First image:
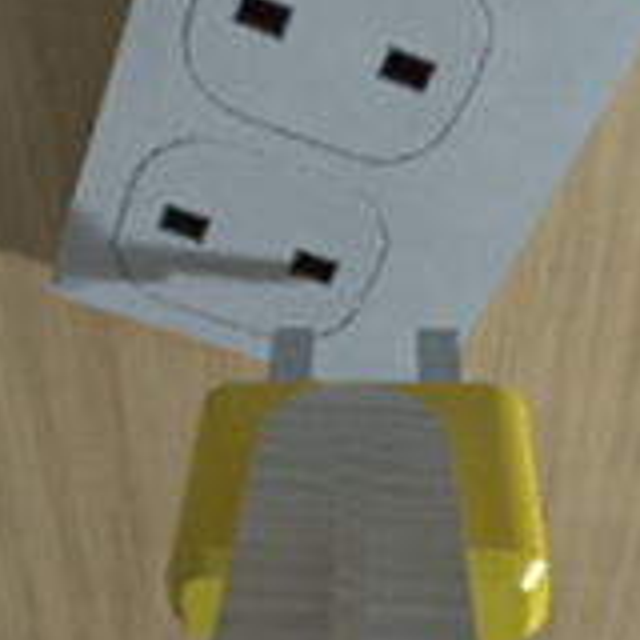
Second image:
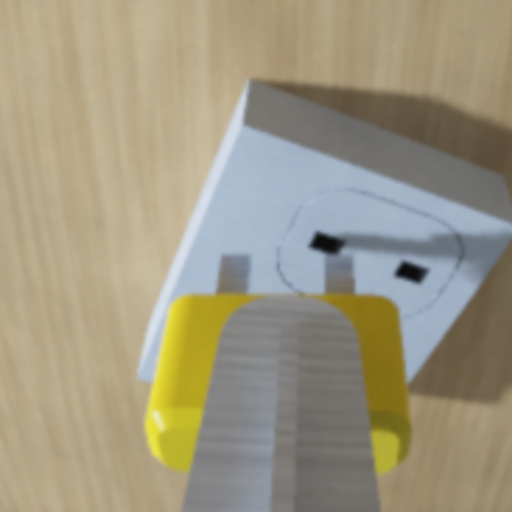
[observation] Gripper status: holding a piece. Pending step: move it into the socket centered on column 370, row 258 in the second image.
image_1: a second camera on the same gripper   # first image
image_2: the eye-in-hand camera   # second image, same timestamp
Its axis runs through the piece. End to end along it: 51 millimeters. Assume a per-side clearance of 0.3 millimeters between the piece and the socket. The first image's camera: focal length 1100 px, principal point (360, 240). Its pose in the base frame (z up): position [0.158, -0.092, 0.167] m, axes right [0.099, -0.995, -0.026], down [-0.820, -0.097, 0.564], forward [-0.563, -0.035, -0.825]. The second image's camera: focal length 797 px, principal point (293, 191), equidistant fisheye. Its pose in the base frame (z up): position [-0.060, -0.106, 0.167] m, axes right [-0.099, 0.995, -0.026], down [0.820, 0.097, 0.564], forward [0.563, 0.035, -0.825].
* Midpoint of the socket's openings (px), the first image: (249, 246)
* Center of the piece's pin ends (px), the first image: (365, 335)
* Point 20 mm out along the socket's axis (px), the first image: (234, 324)
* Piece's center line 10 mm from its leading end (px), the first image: (364, 378)
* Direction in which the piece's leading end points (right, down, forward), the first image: [0.03, -0.56, 0.83]
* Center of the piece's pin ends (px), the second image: (287, 260)
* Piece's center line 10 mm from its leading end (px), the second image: (285, 291)
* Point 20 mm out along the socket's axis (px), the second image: (374, 317)
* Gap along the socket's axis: 0.0116 m
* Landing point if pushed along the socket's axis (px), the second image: (289, 228)
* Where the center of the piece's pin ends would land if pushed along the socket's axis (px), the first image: (367, 290)
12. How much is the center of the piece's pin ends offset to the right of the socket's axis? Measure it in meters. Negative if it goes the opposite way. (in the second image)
-0.0186
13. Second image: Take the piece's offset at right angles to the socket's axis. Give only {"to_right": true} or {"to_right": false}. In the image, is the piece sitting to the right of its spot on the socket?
{"to_right": false}
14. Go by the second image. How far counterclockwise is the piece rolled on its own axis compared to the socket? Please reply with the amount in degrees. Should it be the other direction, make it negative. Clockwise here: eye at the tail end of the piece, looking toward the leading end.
23
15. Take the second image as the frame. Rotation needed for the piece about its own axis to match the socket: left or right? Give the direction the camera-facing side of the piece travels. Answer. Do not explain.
Right
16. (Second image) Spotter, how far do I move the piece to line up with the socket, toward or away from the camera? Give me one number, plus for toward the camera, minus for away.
-9.4 mm
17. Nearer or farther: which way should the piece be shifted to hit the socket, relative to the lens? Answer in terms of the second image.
Farther
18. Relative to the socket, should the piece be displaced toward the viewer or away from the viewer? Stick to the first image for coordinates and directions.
Toward the viewer
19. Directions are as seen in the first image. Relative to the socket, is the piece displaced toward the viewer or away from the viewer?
Away from the viewer
